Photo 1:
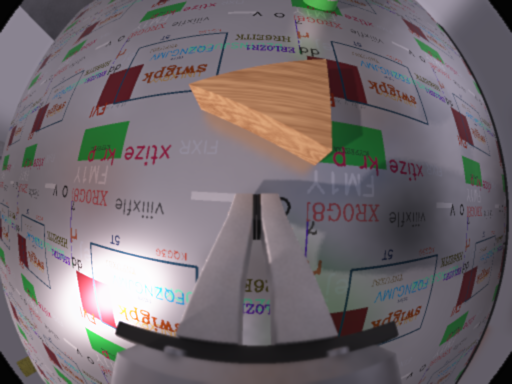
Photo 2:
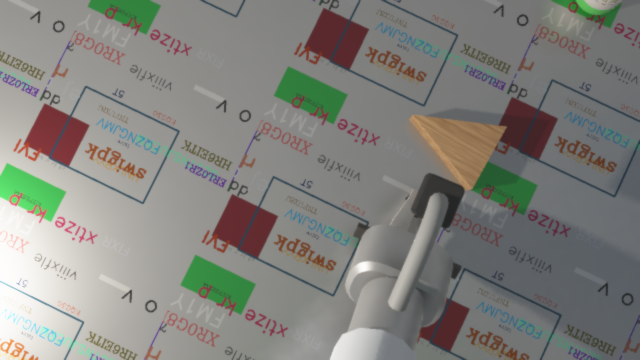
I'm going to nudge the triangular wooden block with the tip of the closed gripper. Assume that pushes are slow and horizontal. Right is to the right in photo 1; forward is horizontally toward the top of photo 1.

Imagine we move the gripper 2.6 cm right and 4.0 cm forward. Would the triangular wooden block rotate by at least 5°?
Yes.

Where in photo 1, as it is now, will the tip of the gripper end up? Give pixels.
[302, 133]

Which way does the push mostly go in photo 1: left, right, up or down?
up

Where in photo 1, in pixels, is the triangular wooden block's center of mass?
[279, 102]

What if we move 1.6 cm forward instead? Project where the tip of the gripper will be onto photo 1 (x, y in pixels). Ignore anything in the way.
[256, 174]

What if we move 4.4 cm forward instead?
[256, 126]

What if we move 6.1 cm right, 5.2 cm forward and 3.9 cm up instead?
[387, 86]
